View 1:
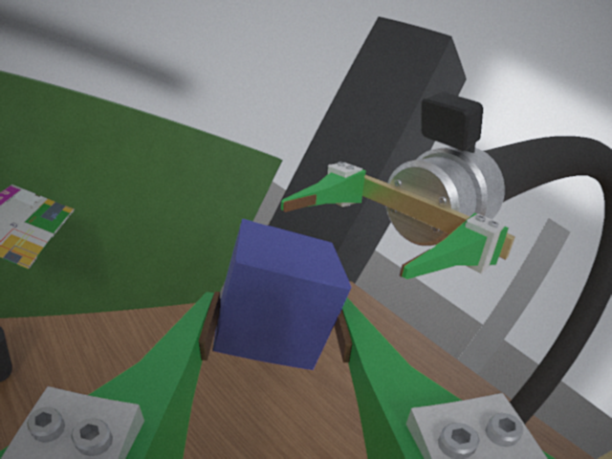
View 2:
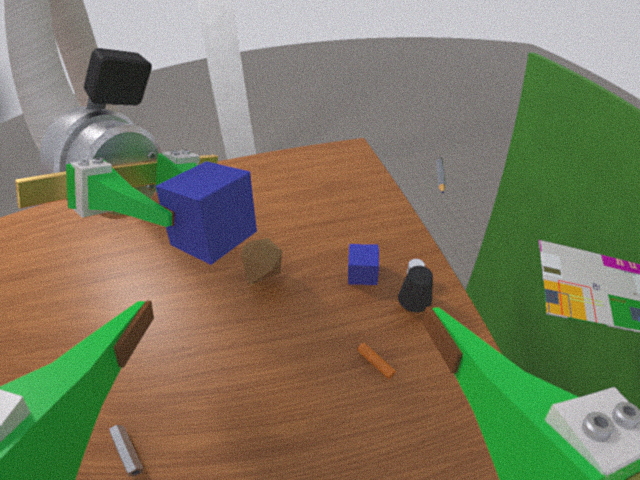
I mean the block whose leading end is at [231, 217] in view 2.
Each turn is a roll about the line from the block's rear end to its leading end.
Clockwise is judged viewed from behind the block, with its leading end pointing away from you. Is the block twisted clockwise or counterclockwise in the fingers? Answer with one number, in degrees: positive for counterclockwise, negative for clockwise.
-15
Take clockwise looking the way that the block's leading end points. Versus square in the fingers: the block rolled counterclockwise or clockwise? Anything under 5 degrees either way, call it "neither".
clockwise
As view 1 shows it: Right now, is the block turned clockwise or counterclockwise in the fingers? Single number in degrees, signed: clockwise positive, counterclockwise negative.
15
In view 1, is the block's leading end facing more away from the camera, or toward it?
away
